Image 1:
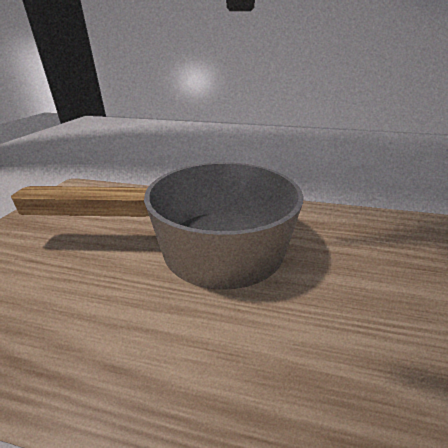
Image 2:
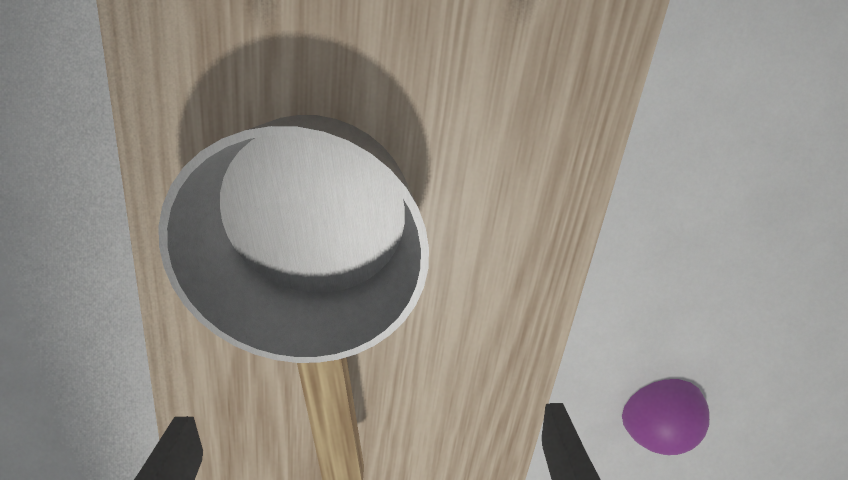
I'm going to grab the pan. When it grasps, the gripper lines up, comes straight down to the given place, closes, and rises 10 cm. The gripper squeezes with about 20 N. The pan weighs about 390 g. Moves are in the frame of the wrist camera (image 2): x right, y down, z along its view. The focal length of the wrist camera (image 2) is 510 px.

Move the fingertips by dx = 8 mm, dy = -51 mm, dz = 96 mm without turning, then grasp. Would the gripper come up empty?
Yes.

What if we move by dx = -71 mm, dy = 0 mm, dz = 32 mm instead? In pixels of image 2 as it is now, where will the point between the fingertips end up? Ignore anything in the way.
[151, 389]

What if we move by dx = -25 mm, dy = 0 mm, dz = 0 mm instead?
[270, 427]

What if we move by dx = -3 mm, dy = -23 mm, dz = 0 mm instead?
[358, 334]

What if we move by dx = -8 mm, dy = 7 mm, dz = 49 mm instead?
[364, 394]
